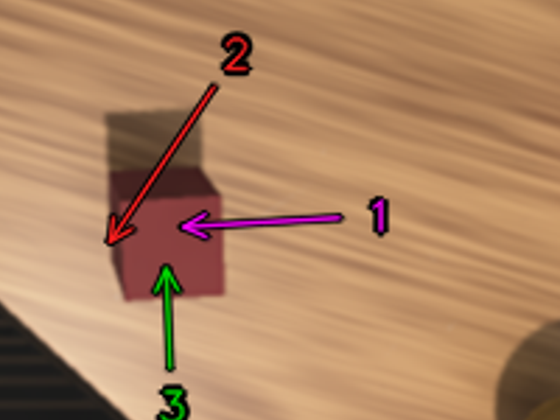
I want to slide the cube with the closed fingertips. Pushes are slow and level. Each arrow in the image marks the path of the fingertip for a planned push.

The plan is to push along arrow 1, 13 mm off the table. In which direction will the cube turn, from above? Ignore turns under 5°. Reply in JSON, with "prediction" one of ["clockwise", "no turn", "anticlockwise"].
{"prediction": "no turn"}
